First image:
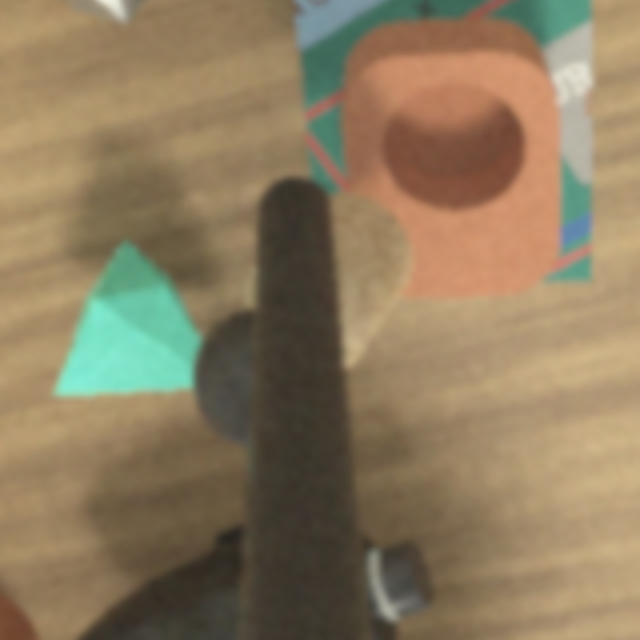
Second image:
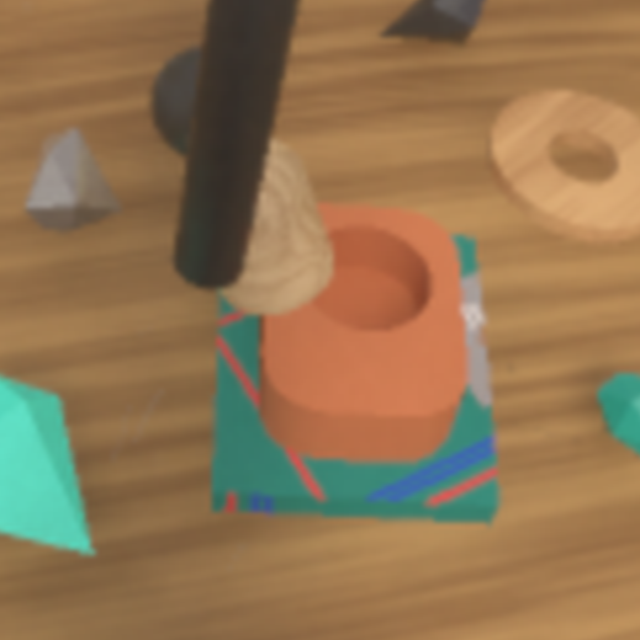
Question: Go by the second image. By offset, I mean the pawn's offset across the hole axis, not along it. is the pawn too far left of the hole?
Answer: yes
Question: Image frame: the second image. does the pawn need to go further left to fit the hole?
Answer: no
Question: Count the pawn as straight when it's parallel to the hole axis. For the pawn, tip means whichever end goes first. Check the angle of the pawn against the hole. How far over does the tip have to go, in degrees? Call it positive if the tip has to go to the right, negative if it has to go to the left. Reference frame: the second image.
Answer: -19°
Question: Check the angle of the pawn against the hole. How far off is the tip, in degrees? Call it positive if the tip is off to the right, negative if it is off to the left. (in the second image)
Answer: +19°
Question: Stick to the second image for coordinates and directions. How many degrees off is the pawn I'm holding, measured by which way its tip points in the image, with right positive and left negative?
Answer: 19°
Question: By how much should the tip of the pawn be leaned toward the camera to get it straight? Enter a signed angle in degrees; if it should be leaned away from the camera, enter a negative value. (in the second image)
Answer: -2°
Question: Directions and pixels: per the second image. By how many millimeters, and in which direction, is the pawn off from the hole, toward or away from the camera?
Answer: 12.4 mm toward the camera
